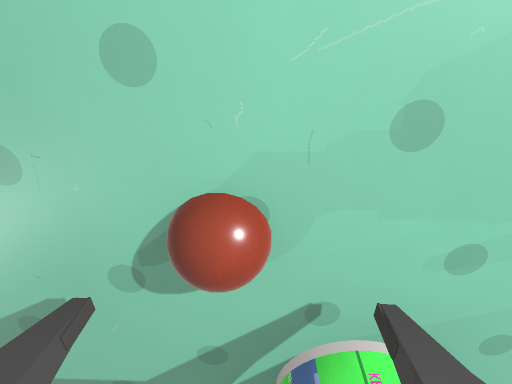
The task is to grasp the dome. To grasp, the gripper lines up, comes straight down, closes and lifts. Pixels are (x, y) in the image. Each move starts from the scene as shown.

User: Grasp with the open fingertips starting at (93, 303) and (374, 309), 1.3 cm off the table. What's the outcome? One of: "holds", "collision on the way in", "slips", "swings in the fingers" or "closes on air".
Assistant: closes on air

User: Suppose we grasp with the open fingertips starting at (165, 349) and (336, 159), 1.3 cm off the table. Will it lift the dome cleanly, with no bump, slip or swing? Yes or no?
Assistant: No
